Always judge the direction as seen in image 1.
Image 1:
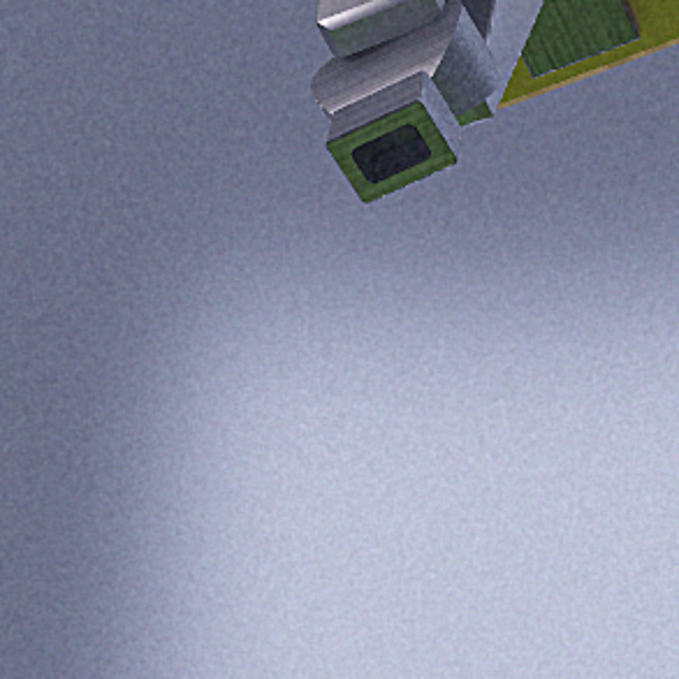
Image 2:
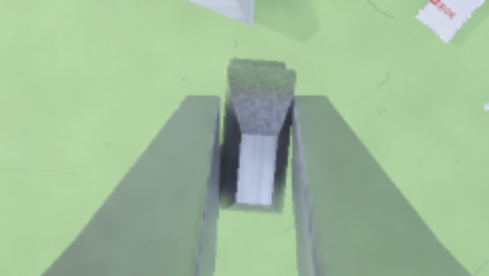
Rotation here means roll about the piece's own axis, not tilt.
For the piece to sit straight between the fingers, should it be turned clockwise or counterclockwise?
Clockwise

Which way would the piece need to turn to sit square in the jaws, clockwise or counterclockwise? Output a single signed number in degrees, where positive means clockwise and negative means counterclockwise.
5

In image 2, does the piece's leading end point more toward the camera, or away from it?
Away
